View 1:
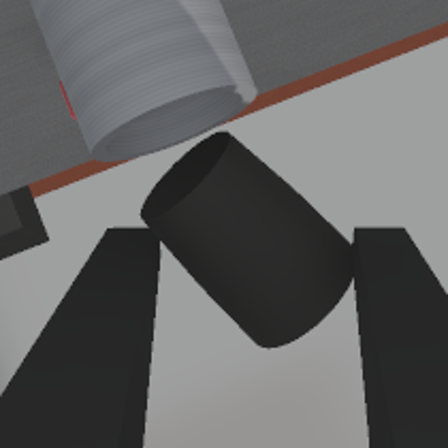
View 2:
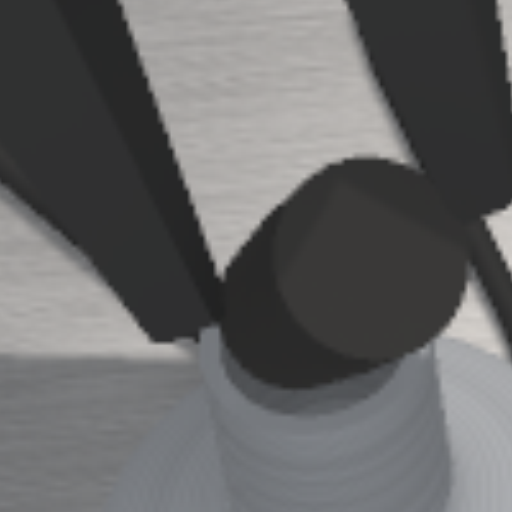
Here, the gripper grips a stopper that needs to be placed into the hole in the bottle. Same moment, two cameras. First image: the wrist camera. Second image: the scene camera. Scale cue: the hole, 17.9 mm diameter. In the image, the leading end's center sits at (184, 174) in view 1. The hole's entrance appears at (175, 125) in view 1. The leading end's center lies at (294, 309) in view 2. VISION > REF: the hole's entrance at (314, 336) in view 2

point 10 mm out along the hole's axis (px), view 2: (303, 273)

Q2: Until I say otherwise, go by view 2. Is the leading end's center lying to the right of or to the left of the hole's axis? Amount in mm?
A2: 1.4 mm left
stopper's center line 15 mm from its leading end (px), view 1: (263, 254)

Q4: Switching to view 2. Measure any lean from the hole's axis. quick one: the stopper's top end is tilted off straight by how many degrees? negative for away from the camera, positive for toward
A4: +28°
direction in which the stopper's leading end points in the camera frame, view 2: [-0.43, 0.36, 0.83]
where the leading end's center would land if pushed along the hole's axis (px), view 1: (166, 130)
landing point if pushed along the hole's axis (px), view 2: (301, 346)
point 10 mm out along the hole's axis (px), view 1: (205, 200)
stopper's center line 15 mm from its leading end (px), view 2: (344, 275)
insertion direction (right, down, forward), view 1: [-0.38, -0.92, 0.08]
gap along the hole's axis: 6.0 mm
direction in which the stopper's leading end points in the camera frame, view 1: [-0.66, -0.66, -0.36]
